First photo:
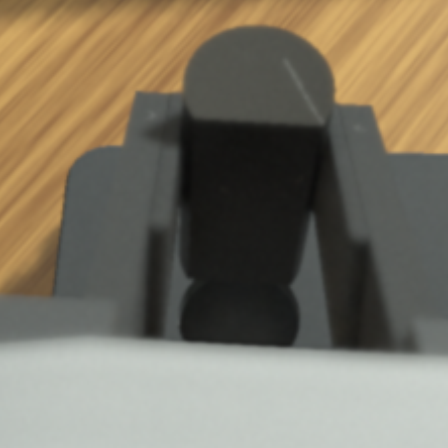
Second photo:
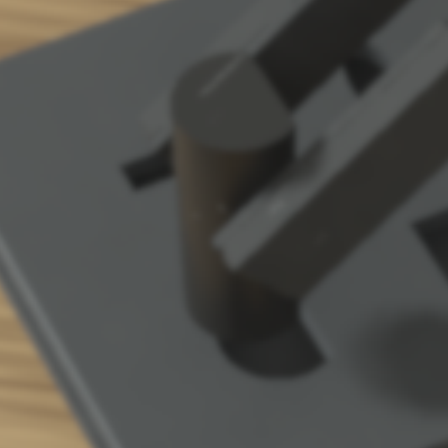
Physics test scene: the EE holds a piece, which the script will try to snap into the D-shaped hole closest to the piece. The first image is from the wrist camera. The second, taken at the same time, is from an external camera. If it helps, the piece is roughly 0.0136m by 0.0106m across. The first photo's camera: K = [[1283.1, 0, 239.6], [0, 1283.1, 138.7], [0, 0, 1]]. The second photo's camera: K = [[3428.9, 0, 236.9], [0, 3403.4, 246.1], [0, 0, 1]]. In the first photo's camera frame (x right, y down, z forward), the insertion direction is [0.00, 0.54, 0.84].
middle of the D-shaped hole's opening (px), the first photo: (239,316)
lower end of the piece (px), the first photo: (240,250)
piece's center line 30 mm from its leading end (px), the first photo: (258,93)
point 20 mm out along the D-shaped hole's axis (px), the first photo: (238,232)
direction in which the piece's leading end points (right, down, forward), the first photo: [-0.05, 0.54, 0.84]
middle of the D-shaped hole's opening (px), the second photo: (277,328)
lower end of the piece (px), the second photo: (246,293)
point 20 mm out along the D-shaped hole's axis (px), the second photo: (279,218)
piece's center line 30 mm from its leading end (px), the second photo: (237,108)
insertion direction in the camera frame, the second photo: [0.00, 0.60, 0.80]
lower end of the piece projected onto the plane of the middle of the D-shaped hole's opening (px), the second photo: (246,340)
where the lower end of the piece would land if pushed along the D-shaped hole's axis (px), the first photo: (240,285)
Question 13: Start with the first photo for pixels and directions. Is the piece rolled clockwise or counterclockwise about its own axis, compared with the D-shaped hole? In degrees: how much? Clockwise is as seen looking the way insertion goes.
0 degrees
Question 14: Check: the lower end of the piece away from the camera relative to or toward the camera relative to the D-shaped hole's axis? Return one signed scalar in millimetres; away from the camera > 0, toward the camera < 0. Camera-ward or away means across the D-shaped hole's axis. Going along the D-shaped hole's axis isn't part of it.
4
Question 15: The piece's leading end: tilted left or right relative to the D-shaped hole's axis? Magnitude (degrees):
left, 3 degrees
